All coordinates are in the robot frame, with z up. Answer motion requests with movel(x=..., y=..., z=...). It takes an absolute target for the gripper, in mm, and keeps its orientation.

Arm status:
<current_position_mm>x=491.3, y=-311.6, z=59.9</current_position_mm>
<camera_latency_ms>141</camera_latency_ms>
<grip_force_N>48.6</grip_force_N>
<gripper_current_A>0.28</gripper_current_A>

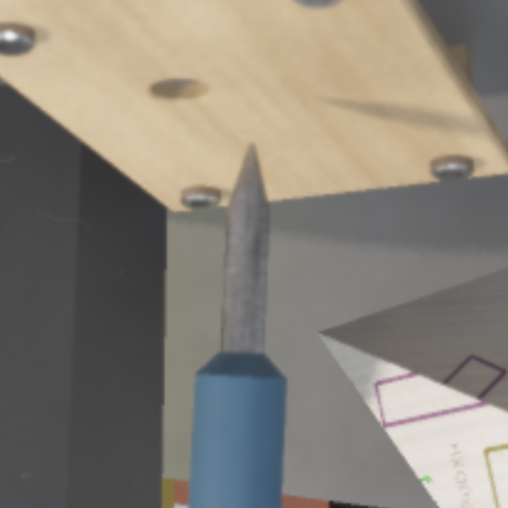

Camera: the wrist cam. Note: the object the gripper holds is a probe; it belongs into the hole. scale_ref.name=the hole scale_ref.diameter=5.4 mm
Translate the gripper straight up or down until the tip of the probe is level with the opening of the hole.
movel(x=491.3, y=-311.6, z=54.9)

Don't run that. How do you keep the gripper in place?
movel(x=491.3, y=-311.6, z=59.9)
